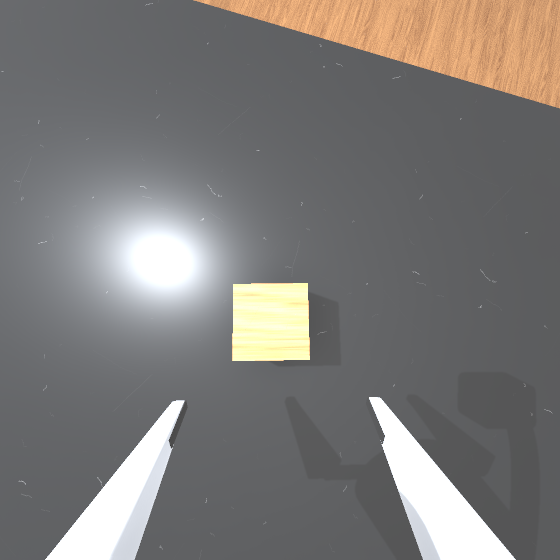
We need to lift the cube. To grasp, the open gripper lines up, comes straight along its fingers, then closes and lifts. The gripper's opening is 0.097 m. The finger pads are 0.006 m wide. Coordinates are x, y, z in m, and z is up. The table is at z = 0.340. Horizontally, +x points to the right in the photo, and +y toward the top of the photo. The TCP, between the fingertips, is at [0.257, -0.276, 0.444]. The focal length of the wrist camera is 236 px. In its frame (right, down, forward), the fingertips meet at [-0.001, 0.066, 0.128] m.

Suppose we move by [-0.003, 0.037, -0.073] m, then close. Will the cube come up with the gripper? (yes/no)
yes

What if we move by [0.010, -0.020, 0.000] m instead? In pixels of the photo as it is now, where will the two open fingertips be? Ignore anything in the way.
[203, 442] and [386, 438]
